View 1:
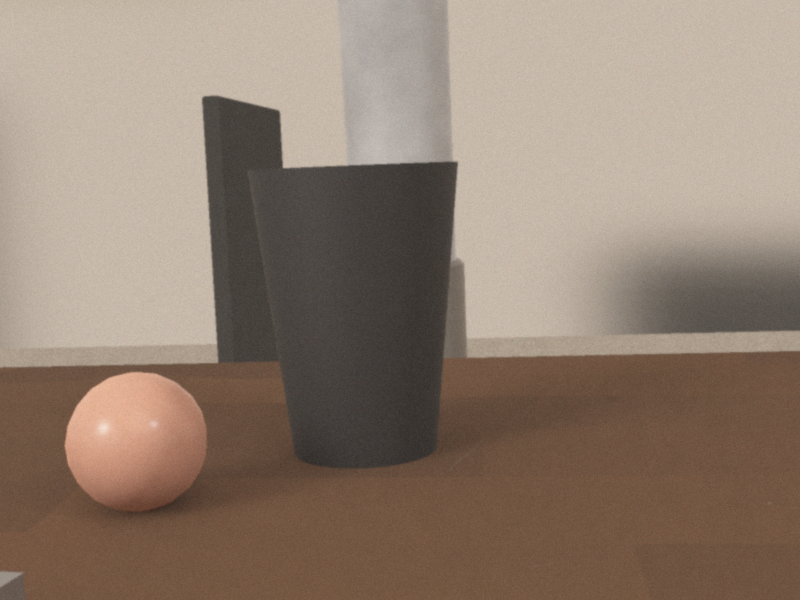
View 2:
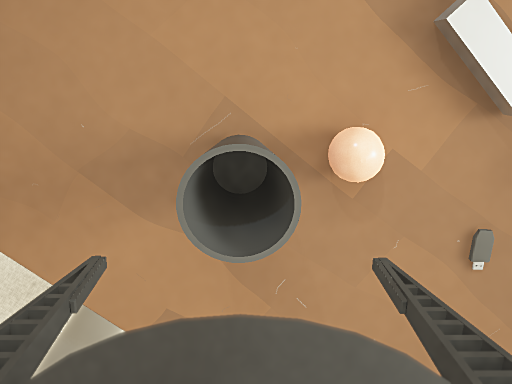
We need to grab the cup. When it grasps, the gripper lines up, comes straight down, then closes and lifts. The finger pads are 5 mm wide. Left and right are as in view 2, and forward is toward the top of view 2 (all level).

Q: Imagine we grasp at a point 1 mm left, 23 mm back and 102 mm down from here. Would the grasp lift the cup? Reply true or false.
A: false
